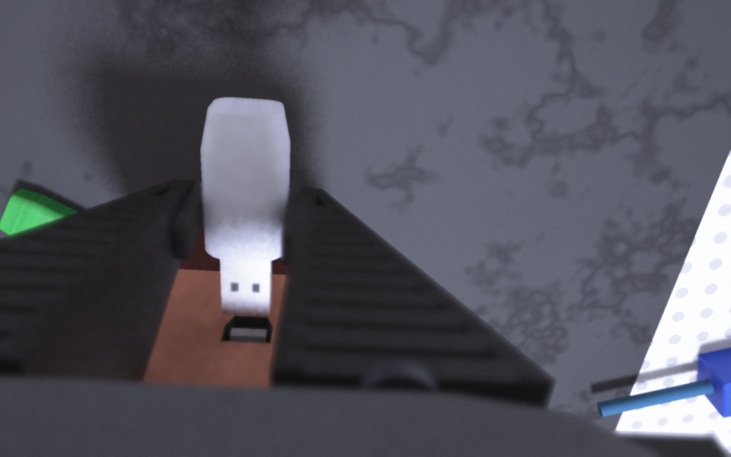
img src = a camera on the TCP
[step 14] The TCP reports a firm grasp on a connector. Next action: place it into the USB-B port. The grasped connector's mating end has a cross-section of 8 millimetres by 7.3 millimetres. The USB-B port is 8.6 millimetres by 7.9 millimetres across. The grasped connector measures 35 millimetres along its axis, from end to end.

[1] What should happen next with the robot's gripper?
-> It's lined up and straight, so slide it straight in.
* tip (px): (248, 304)
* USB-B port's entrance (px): (248, 328)
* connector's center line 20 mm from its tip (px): (247, 199)
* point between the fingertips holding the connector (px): (249, 199)
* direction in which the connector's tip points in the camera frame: [-0.08, 0.90, 0.44]
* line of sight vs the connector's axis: 57°
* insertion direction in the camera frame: [-0.09, 0.89, 0.44]
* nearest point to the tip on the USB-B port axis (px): (248, 303)
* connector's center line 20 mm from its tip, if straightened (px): (248, 200)
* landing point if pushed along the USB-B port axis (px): (248, 329)
